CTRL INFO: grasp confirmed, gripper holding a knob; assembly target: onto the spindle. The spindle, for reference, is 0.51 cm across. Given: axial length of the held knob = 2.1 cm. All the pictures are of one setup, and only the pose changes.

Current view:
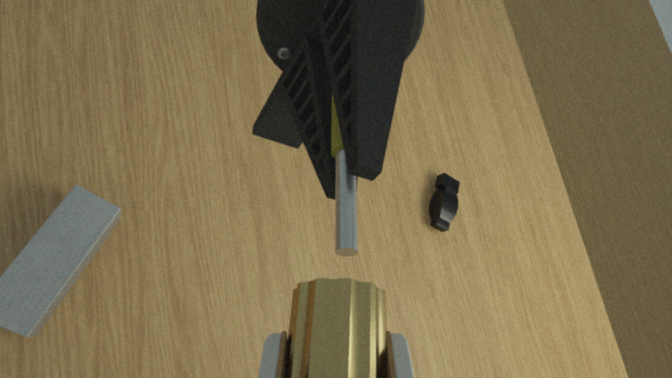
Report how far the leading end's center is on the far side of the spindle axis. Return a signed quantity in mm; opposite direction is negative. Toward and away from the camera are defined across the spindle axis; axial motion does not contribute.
0.1
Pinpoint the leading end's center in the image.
(339, 292)
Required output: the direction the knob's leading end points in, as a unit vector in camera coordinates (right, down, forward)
[0.05, -0.85, 0.52]
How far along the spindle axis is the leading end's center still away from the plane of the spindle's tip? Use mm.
9.0 mm

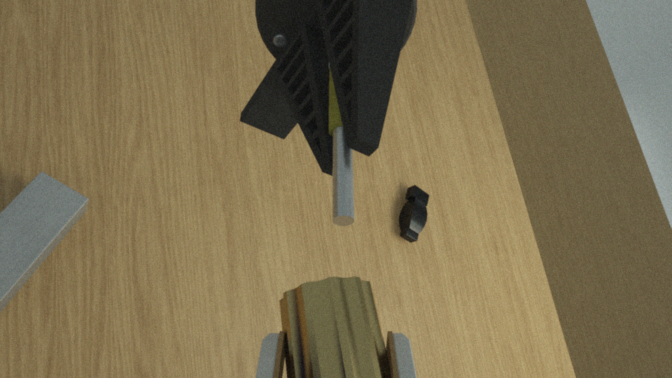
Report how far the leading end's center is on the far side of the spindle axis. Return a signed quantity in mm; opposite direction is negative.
2.0
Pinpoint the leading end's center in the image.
(325, 293)
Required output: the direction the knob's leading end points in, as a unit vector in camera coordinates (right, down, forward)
[-0.17, -0.84, 0.52]
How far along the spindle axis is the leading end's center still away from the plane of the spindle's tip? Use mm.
16.3 mm

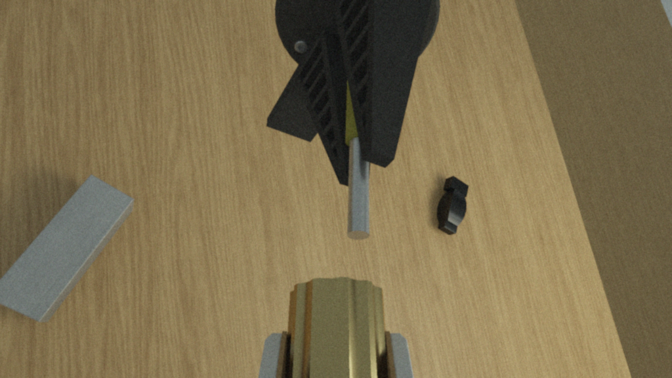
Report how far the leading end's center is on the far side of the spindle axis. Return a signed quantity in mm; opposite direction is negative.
0.0
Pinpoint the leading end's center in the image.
(336, 293)
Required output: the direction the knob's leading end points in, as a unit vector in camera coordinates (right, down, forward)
[0.00, -0.84, 0.54]
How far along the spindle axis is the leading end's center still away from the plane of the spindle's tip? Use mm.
13.5 mm

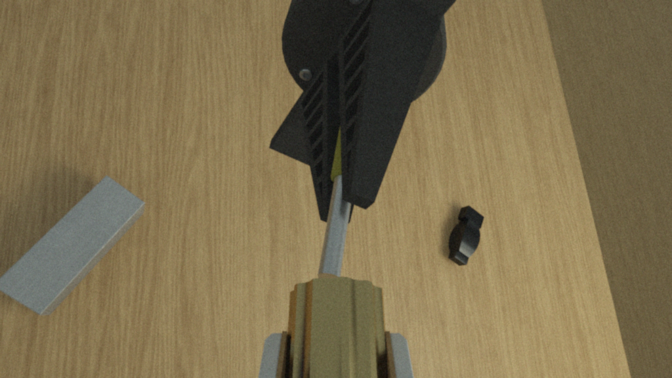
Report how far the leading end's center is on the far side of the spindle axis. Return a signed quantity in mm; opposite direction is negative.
-2.9
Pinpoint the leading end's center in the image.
(336, 293)
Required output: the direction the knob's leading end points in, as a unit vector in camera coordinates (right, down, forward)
[0.00, -0.84, 0.54]
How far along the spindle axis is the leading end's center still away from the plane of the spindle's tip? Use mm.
4.2 mm
